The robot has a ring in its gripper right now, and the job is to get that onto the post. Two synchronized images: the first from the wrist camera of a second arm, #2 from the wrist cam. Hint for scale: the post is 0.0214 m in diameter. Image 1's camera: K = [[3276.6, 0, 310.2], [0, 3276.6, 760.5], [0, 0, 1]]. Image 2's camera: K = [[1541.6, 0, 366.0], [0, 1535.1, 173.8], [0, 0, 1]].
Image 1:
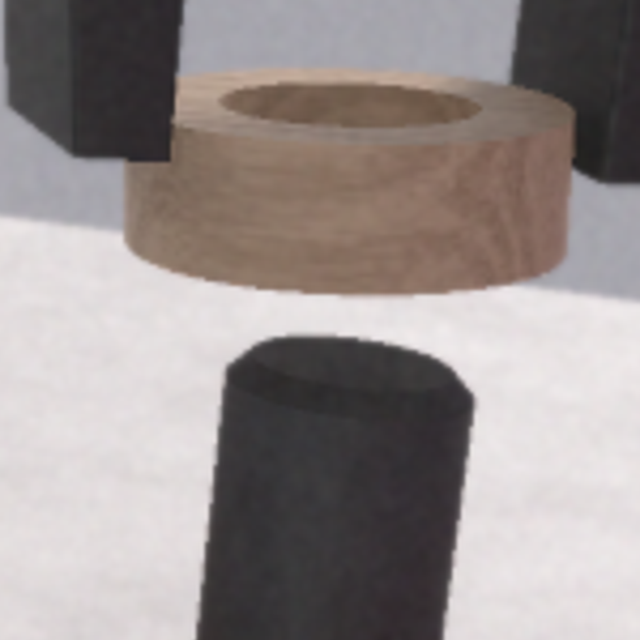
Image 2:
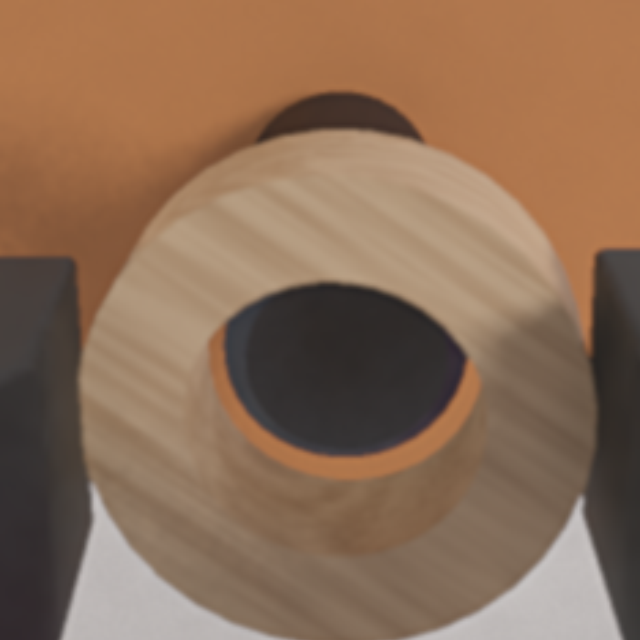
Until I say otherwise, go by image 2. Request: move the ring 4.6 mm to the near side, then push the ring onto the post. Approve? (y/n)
No. That move goes the wrong way. Swing the ring's rear end 5° right and 2° to the far side, pivoting on its leading end. Shift the ring 4.6 mm to the far side. Then slide it straight on.
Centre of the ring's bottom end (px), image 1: x=345, y=247
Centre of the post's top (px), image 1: x=353, y=362
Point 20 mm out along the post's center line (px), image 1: x=382, y=125
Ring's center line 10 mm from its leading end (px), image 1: x=349, y=128
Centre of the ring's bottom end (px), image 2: x=345, y=355
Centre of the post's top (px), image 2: x=346, y=359
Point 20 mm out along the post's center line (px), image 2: x=351, y=478
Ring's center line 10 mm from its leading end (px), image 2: x=336, y=410
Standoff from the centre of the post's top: 8.7 mm
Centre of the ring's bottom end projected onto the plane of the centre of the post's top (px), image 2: x=344, y=310
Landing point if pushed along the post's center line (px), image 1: x=333, y=347
